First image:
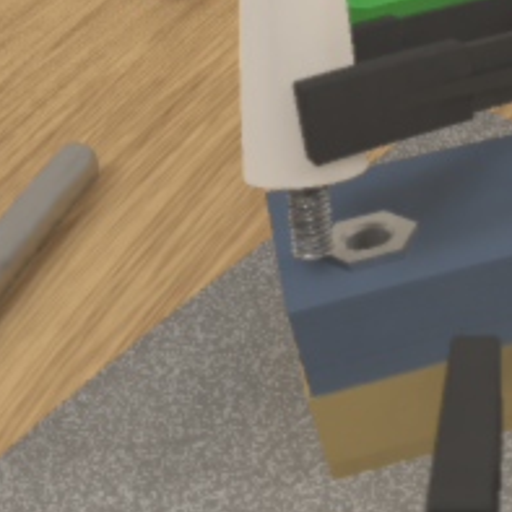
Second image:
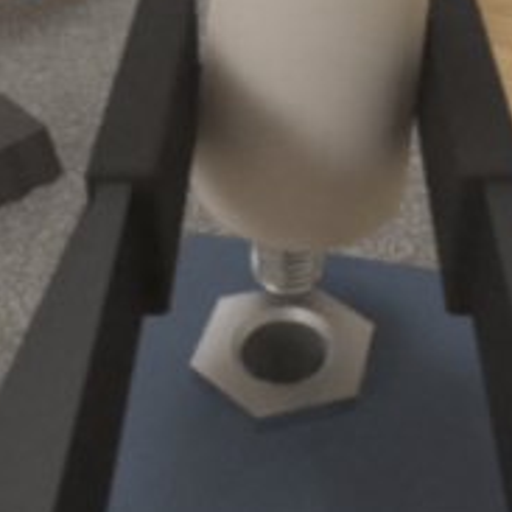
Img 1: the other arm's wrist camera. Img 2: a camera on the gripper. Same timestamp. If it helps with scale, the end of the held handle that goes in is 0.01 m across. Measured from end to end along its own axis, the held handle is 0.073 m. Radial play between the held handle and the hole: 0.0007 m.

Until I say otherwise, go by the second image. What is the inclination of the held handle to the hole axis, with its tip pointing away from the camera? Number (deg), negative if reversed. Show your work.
If it were straight, the held handle would be seen about 49° from end-on
It's seen about 40° from end-on
Its back end leans 49 - 40 = 9° nearer to the camera, so its tip points further from the camera
Final answer: 9

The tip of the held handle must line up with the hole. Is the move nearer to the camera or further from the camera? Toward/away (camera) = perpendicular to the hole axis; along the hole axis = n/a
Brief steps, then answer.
The second image: tip at (286, 268), hole at (284, 344)
The first image: tip at (313, 252), hole at (367, 235)
Let g be the gap along the axis, d the offset away from the second image's camera, and s the offset to the right in the second image
s ≈ 0.4 mm
In the second image it looks 10.2 mm out along the axis: 0.71 g + 0.7 d = 10.2
In the first image it looks -1.0 mm out along the axis: 0.89 g - 0.15 d + 0.43 s = -1.0
Solving: g = 1.0 mm, d = 13.6 mm
Final answer: nearer

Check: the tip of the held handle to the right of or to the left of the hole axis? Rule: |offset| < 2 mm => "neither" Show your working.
Tip at (286, 268), hole at (284, 344)
Gap along the axis ≈ 1.0 mm
Pushed straight in, it lands at (286, 273)
Its miss has a component of 2.9 px to the right
Scale that way ≈ 7.41 px/mm
Offset = 2.9 / 7.41 = 0.4 mm
Final answer: neither
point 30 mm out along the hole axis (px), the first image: (343, 118)
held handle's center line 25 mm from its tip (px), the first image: (303, 147)
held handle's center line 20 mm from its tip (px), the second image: (298, 165)
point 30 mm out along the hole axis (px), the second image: (281, 151)
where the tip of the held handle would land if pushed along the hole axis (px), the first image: (314, 255)

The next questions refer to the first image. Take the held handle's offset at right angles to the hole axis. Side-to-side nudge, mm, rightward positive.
13.1 mm

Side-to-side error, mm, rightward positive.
-13.1 mm
